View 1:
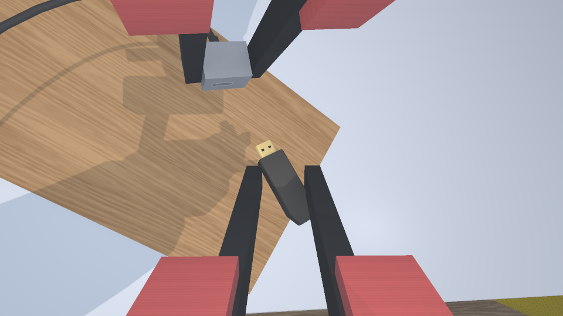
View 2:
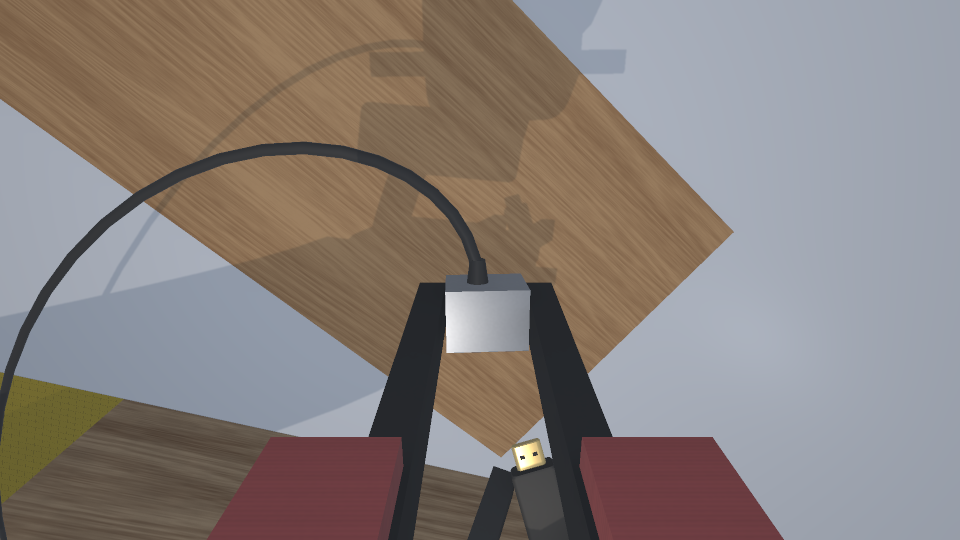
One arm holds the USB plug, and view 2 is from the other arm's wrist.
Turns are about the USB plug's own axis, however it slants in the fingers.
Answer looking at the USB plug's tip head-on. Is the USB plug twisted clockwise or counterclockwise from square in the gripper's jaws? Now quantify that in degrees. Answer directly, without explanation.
Counterclockwise, 16°
